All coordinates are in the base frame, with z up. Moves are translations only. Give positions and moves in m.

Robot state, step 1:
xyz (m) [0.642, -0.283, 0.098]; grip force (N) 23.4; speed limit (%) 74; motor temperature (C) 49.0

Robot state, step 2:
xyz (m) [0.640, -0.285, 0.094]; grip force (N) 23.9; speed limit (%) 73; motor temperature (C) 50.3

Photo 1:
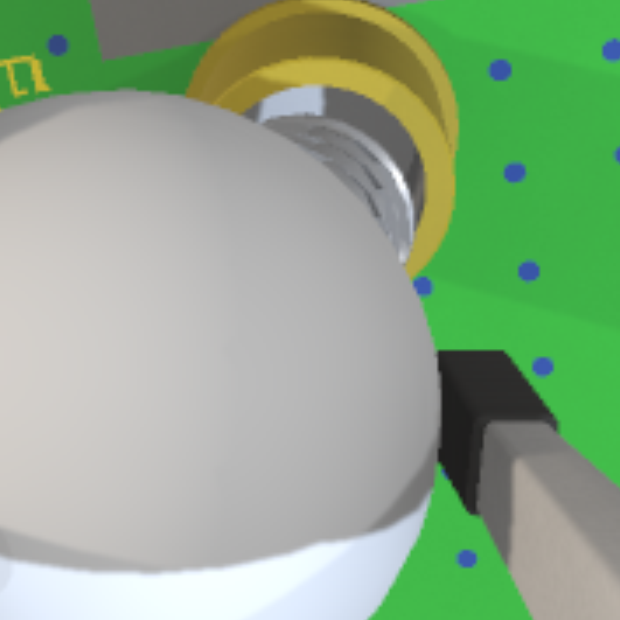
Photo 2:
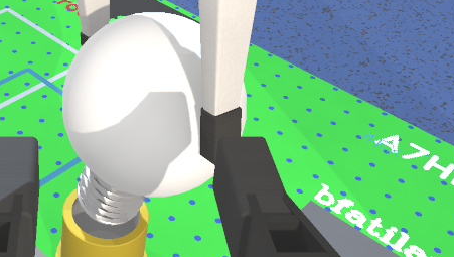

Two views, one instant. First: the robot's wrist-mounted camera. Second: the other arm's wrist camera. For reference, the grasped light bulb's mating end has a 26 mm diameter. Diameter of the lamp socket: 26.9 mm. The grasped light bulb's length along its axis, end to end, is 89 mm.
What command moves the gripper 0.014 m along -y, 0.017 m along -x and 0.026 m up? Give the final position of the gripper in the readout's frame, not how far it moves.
[0.623, -0.299, 0.120]
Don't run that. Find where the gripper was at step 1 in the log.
[0.642, -0.283, 0.098]
